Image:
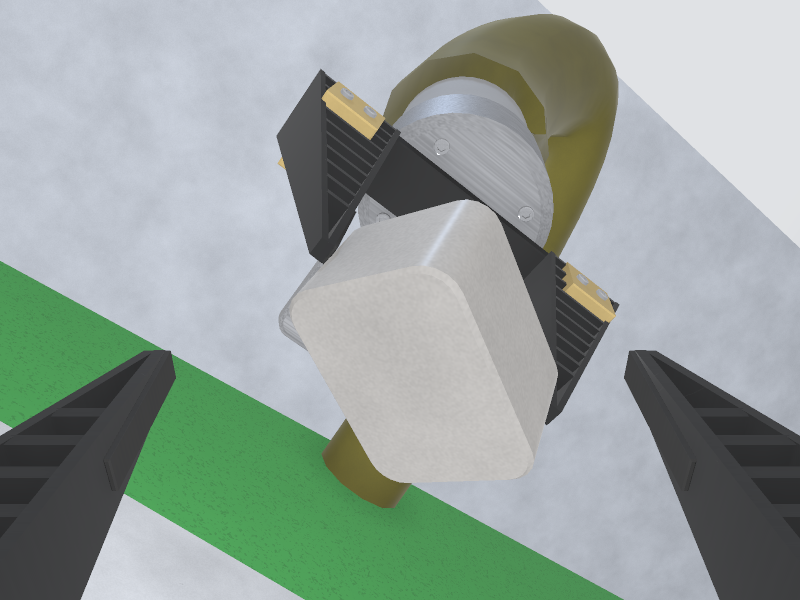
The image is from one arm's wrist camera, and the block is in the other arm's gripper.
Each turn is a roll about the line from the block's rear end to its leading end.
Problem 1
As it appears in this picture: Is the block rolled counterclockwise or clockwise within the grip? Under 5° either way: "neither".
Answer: clockwise
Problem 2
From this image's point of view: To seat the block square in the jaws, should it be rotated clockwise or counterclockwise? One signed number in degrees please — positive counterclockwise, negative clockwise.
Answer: 29
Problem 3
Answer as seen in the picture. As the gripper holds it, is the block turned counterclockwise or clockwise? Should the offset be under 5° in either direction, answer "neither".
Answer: clockwise
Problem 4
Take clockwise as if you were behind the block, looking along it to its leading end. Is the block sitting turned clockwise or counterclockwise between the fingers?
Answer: counterclockwise
